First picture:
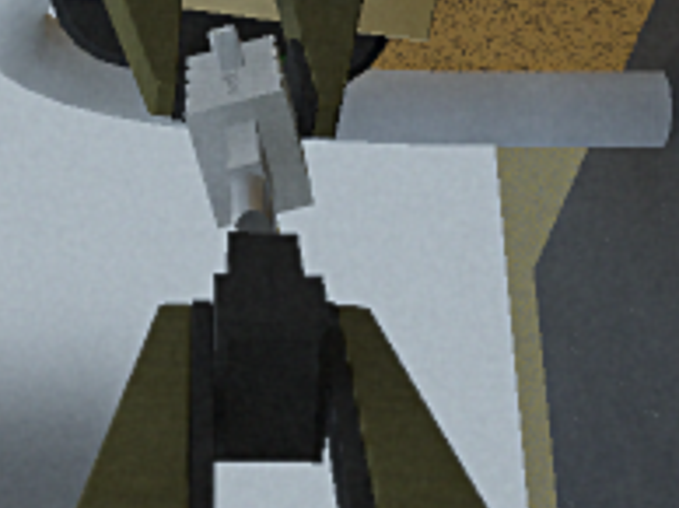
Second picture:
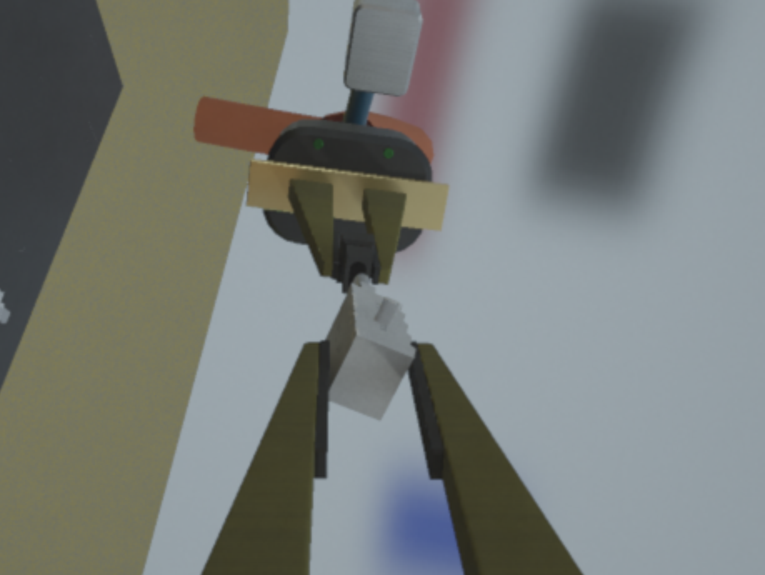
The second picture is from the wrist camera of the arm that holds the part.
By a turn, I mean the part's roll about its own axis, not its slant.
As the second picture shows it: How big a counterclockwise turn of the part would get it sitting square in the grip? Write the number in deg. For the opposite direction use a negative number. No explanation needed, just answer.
24
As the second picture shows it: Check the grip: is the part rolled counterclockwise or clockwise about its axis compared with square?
clockwise
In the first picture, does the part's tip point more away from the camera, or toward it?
toward
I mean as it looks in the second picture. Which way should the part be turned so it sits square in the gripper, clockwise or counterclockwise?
counterclockwise
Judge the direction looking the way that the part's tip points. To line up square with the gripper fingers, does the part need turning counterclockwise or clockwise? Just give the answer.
counterclockwise
